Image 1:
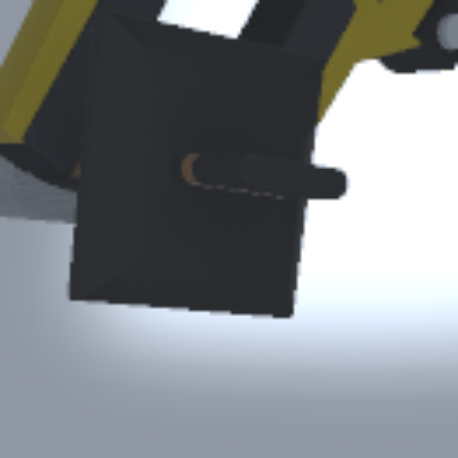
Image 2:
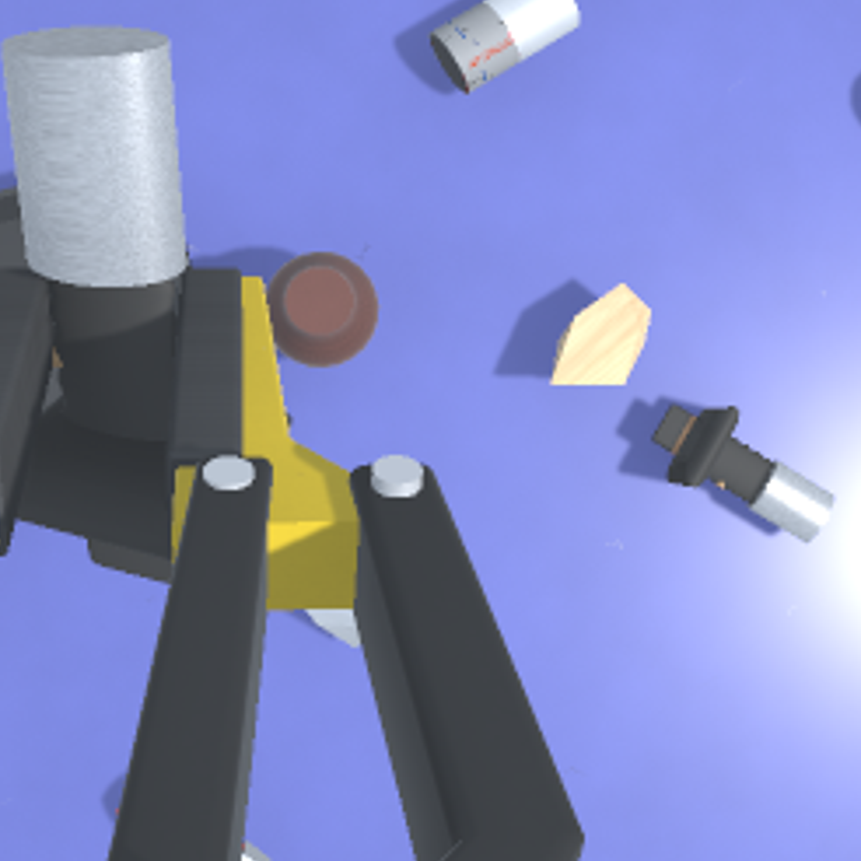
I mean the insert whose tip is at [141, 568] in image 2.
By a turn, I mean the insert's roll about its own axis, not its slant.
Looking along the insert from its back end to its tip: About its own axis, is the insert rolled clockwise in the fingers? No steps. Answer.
yes

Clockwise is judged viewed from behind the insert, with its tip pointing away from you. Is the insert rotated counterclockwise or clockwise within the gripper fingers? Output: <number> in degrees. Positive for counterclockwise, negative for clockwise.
-26
